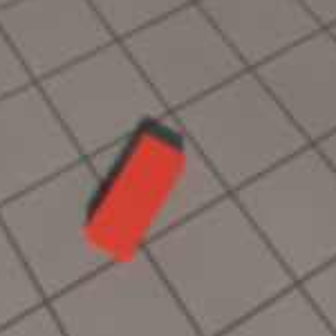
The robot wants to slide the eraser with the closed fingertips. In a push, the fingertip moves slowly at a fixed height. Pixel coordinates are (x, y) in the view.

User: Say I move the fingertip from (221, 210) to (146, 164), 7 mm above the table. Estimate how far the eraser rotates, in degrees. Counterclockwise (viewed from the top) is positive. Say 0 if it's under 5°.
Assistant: 42
